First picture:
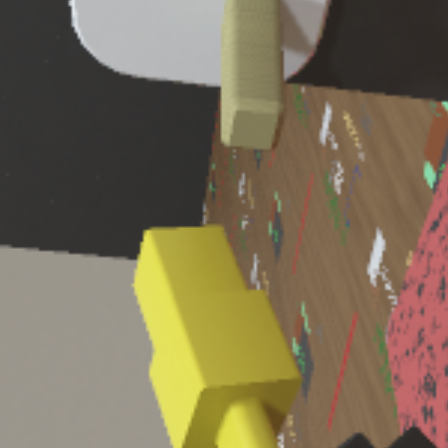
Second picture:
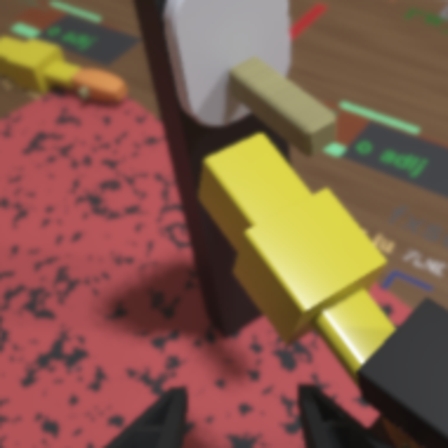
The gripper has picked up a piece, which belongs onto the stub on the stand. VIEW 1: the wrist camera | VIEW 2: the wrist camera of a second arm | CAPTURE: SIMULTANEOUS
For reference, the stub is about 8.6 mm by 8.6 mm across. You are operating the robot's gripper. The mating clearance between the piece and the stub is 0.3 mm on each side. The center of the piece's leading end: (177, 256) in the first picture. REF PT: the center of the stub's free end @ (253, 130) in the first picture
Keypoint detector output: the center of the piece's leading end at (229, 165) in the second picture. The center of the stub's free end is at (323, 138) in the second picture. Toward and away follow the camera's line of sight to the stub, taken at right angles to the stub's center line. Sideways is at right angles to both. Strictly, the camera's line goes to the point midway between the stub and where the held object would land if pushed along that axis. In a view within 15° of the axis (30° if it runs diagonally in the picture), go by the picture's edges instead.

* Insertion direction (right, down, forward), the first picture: [0.02, -0.83, 0.56]
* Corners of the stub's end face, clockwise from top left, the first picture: (235, 109), (278, 114), (270, 150), (228, 145)

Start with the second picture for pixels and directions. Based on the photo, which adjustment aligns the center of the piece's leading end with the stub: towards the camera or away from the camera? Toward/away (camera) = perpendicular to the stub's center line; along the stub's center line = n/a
Away

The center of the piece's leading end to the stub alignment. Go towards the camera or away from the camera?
Away
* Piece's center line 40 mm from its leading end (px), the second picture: (358, 334)
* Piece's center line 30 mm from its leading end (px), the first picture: (231, 402)
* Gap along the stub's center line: 2.1 mm
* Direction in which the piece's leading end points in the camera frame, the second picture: [-0.56, -0.74, 0.36]

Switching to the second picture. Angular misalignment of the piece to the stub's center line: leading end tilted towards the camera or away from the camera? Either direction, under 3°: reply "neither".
Towards

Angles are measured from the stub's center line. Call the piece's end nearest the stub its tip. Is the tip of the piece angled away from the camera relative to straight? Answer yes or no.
no
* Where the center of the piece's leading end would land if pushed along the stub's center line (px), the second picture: (223, 160)

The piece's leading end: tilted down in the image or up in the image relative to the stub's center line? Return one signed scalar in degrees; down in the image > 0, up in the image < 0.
-10

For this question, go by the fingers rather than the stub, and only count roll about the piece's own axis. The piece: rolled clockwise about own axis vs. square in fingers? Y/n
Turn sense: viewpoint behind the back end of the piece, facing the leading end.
Yes
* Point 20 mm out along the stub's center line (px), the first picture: (255, 225)

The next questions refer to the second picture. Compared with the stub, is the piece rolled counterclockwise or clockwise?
Clockwise

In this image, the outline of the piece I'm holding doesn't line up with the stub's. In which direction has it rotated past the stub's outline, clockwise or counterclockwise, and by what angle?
Clockwise, 4°.
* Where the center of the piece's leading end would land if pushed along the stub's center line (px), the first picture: (177, 247)

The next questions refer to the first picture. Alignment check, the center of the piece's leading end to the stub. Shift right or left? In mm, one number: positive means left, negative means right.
-11.5

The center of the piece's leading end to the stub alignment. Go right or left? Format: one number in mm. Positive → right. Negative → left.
+11.5
